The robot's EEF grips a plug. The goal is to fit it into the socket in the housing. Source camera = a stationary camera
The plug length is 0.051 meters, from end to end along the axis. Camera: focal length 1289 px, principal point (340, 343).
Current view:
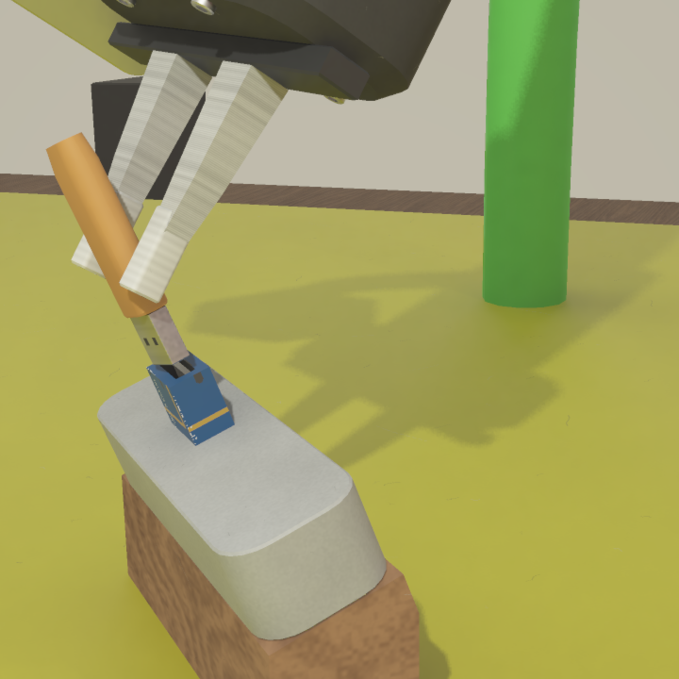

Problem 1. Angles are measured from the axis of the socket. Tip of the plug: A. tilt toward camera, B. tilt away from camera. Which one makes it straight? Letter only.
B
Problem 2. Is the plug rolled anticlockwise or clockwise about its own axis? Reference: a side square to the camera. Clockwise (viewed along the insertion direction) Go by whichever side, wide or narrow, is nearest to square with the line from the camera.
Anticlockwise
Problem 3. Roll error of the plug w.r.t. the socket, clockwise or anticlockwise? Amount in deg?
9° anticlockwise
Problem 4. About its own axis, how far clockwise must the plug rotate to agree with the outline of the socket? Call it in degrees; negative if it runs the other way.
9
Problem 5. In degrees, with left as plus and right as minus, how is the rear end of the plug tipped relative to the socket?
+2°
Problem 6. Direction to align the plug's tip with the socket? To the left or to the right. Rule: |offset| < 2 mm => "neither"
neither
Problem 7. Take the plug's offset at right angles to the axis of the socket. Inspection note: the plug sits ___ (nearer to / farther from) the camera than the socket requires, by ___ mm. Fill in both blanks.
Nearer to, 2.6 mm
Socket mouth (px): (177, 367)
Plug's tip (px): (171, 360)
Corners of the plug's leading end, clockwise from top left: (152, 365), (170, 355), (190, 355), (172, 365)
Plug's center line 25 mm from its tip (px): (119, 254)
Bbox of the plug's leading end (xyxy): [152, 355, 190, 365]
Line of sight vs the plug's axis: 81°
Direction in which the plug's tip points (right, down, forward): [0.41, 0.89, 0.20]
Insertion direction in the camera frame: [0.34, 0.86, 0.39]
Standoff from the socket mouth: 2.8 mm
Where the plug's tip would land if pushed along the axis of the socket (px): (176, 371)
